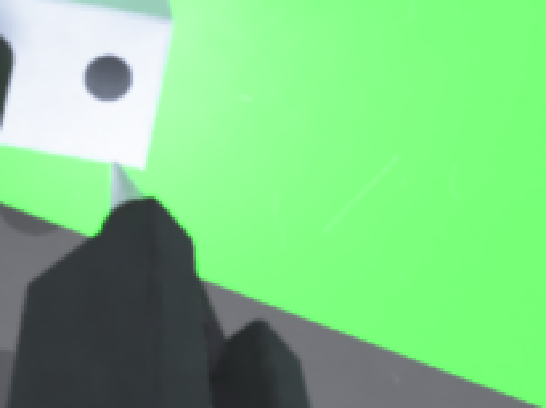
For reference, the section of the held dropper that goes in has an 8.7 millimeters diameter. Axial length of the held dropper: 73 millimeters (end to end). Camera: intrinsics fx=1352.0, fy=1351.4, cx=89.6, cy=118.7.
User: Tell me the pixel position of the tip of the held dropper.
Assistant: (115, 165)
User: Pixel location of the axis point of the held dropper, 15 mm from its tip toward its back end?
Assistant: (124, 193)
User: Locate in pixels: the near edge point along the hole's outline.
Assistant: (106, 54)
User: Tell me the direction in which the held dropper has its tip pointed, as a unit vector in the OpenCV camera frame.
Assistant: [-0.07, -0.25, 0.97]
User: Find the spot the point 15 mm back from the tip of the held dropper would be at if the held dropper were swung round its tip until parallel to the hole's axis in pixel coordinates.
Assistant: (117, 199)
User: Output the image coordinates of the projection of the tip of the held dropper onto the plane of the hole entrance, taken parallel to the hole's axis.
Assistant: (110, 76)
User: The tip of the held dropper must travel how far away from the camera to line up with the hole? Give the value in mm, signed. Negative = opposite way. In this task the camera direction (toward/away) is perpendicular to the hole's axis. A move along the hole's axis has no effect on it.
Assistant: 0
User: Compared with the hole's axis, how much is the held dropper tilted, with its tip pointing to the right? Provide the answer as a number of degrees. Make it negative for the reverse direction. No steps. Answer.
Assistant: -4.3
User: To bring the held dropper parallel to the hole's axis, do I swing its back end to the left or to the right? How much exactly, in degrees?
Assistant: left, 4.3°
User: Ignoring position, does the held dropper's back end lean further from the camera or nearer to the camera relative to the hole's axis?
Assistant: nearer
